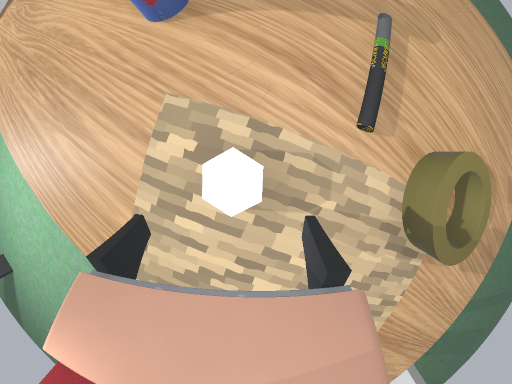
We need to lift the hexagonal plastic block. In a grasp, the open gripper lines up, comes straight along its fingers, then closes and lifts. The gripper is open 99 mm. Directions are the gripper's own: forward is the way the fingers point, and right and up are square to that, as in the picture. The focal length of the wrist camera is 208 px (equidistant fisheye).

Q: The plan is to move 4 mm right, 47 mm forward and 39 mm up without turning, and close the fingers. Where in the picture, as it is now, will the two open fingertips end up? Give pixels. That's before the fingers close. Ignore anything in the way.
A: [165, 141] and [302, 137]

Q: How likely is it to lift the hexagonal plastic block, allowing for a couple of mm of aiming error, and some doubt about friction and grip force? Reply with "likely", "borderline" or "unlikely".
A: unlikely
